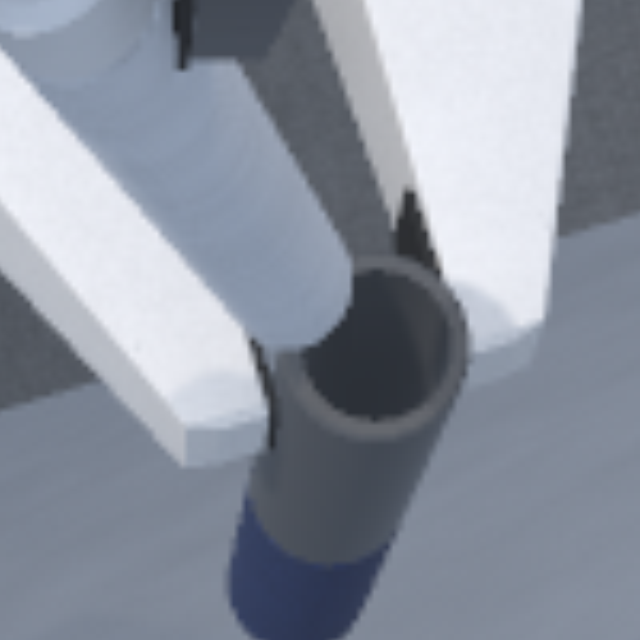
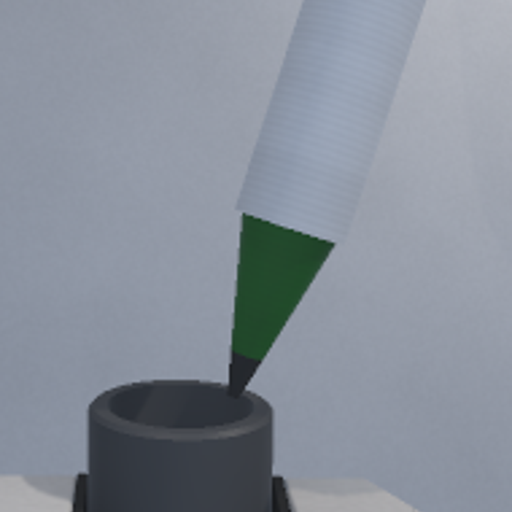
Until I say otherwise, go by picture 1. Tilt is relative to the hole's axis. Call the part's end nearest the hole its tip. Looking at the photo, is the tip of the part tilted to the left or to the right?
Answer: To the right.
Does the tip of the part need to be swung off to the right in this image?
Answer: No.
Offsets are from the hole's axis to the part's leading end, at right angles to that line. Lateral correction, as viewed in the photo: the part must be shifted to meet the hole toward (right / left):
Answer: Right
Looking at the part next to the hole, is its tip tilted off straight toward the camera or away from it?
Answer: Its tip is tilted off away from the camera.
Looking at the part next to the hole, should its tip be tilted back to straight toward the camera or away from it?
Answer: Its tip should be tilted back toward the camera.
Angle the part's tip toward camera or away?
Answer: toward
